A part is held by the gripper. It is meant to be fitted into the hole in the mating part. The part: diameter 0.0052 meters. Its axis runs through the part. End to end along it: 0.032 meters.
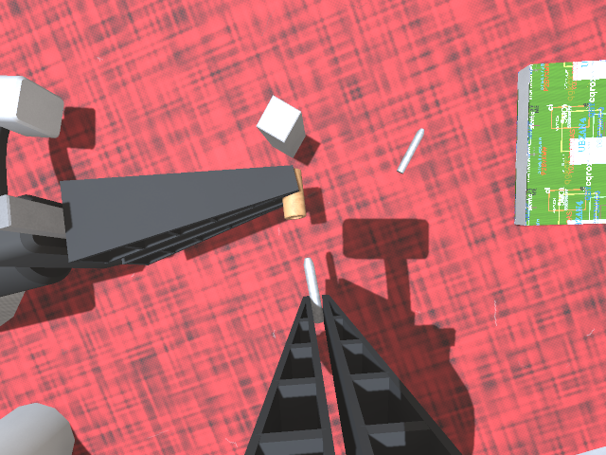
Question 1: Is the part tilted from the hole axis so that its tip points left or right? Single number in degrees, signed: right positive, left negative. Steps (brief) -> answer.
Tip at (307, 257)
30 mm back along its center line: (318, 316)
If it were straight, that would be at (314, 319)
The difference has a component of 4.5 px right
At about 2.04 px/mm, that's 4.5 / 2.04 = 2.2 mm
Its rear end leans asin(2.2 / 30) = 4° that way, so its tip points left
Answer: -4

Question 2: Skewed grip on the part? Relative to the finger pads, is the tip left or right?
Left

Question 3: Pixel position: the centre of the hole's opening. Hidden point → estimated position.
(295, 217)

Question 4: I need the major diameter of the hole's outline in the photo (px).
13 px

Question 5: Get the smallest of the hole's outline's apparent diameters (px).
2 px

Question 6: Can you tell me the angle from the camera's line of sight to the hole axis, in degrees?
79 degrees

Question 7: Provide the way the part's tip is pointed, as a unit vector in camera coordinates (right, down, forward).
[-0.18, -0.98, -0.02]

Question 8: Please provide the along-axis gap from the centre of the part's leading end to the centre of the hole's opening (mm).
20.6 mm

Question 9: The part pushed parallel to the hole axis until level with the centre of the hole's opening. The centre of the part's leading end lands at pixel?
(302, 217)

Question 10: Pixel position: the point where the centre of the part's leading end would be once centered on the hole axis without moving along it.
(300, 258)
